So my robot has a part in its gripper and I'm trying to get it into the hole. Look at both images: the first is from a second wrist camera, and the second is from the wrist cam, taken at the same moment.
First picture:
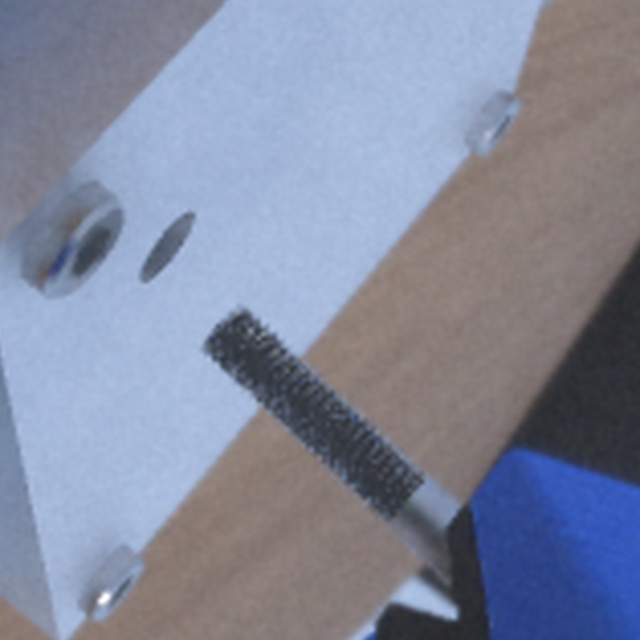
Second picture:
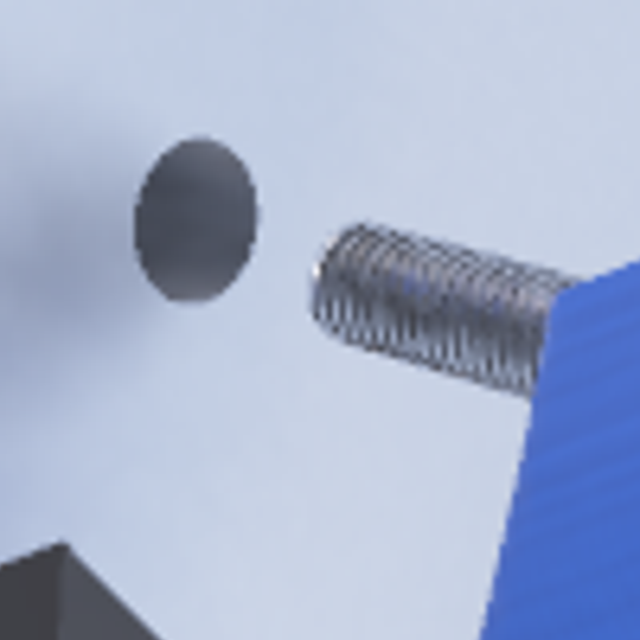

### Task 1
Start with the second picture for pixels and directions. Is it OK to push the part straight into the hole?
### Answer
No. Swing the part's rear end 5.8 degrees up in the image, pivoting on its tip. Shift the part 1 mm up in the image and 2 mm toward the camera. Then push it straight in.

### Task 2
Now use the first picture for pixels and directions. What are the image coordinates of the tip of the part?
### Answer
[223, 328]

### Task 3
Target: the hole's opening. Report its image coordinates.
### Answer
[167, 247]

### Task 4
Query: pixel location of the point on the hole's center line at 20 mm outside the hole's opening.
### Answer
[436, 448]

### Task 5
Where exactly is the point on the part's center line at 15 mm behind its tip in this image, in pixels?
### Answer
[408, 500]

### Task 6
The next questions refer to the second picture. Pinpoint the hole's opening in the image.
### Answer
[196, 221]

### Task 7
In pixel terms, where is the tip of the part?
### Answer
[351, 280]

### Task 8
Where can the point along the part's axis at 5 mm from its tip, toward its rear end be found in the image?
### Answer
[463, 312]

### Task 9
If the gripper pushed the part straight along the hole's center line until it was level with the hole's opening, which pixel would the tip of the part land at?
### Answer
[237, 264]

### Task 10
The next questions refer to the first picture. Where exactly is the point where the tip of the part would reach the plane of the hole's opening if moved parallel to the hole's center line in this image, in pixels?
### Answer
[154, 275]
